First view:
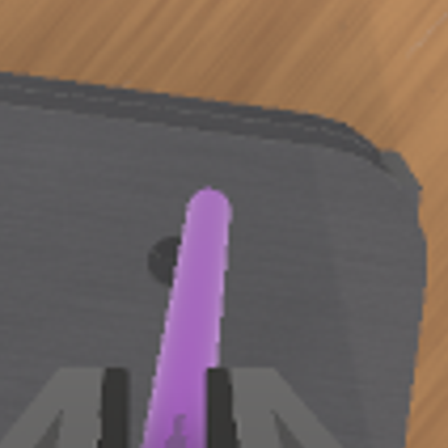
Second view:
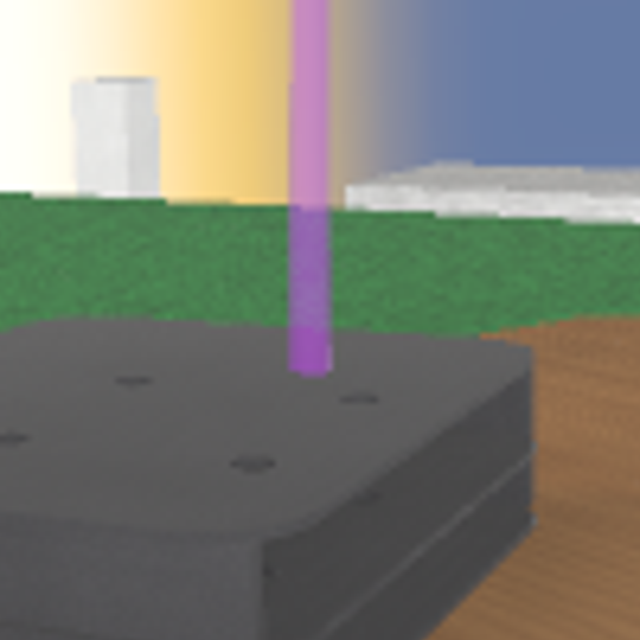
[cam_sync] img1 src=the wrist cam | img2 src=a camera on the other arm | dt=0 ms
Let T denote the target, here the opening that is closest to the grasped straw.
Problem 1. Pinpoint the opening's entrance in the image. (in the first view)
(173, 263)

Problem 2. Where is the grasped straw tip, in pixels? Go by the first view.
(209, 210)

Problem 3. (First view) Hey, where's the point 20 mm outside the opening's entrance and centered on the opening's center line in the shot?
(175, 297)

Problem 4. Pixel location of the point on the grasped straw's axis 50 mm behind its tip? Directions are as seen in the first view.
(197, 294)

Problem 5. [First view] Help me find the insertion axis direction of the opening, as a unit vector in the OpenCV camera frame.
[0.00, 0.02, 1.00]

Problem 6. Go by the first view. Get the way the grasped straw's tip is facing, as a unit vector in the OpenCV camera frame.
[0.05, 0.04, 1.00]

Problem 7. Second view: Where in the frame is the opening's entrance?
(253, 463)

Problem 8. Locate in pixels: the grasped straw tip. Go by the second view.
(309, 370)

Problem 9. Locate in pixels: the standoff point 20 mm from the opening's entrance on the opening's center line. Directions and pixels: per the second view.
(249, 326)

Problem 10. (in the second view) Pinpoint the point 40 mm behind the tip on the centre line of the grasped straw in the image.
(310, 77)

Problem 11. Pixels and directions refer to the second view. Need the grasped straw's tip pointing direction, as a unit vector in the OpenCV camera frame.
[0.02, 0.99, 0.15]

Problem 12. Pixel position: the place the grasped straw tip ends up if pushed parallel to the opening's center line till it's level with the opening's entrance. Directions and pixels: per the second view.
(311, 475)

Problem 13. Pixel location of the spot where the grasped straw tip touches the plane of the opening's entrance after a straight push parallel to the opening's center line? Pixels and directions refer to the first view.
(206, 188)

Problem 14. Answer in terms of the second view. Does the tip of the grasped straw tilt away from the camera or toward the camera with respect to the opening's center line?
toward

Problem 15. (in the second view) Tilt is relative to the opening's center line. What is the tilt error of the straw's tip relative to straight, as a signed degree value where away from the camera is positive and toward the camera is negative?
-2°

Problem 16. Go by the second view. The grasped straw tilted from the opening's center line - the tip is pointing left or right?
left

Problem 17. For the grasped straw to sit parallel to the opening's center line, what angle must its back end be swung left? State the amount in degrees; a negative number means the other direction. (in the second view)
2

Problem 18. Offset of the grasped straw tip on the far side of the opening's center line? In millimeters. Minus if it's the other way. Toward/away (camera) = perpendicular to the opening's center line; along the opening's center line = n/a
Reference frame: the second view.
-6.8

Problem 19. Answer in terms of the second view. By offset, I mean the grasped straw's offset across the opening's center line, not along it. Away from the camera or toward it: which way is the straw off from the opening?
toward
